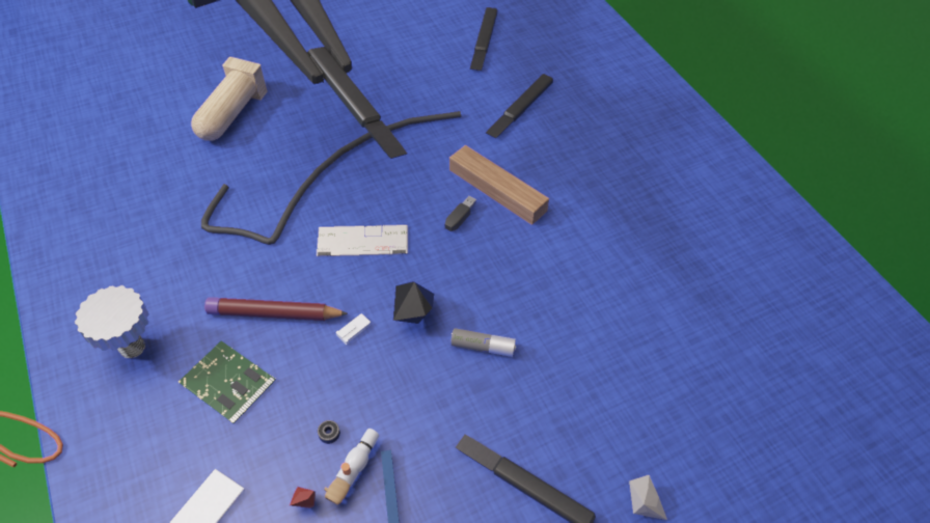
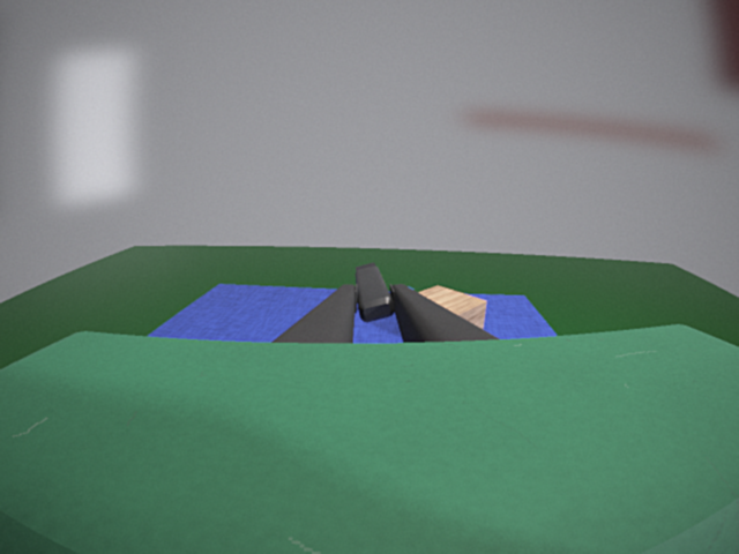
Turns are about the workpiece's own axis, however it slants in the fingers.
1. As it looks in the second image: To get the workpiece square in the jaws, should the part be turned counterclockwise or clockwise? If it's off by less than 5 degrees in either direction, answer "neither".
Clockwise
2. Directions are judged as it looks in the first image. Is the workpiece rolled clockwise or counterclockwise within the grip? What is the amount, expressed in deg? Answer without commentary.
Clockwise, 14 degrees
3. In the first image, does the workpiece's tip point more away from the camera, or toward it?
Toward
